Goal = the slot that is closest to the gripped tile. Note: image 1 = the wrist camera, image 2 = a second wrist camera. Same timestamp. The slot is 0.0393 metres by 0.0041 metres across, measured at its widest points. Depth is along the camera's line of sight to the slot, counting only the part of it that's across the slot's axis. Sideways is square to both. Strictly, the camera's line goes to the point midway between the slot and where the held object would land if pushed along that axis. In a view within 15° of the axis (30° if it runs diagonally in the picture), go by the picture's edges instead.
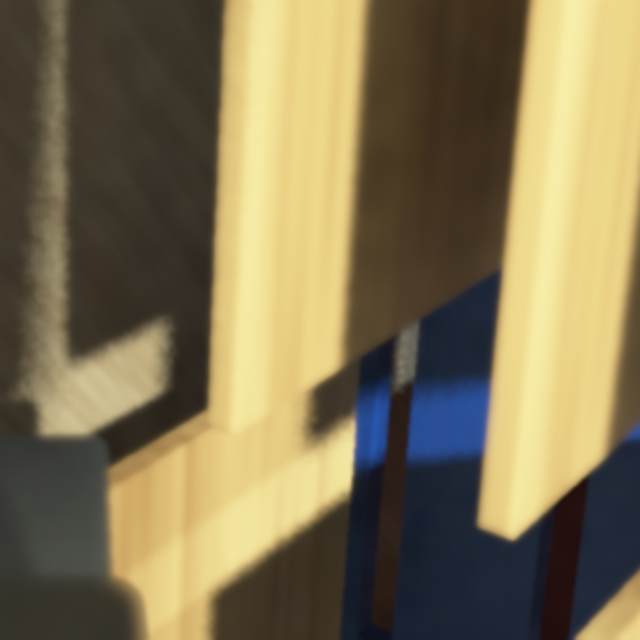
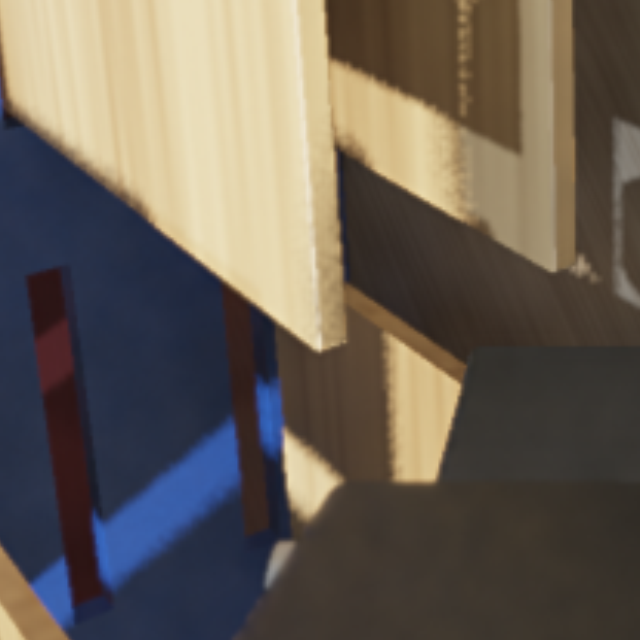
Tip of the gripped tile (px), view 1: x=340, y=504
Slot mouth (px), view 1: x=387, y=478
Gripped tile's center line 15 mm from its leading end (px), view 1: x=254, y=568
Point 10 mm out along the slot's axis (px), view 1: x=334, y=517
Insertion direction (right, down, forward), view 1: [0.63, -0.24, 0.74]
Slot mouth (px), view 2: x=250, y=389
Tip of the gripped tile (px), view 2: x=290, y=409
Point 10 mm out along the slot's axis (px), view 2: x=294, y=427
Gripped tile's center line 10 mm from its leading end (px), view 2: x=337, y=449
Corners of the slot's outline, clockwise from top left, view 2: x=215, y=224, x=253, y=214, x=281, y=539, x=246, y=554
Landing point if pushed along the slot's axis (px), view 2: x=259, y=383
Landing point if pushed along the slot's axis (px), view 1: x=377, y=477
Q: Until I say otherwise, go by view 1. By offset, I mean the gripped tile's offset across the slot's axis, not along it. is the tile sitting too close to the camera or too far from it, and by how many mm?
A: too far from the camera, 1.0 mm
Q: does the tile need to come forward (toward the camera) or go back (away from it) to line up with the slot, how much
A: forward, 1.0 mm
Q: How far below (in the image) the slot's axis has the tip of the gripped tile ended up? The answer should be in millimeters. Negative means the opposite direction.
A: -0.6
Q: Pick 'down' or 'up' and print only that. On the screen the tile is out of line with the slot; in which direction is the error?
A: up
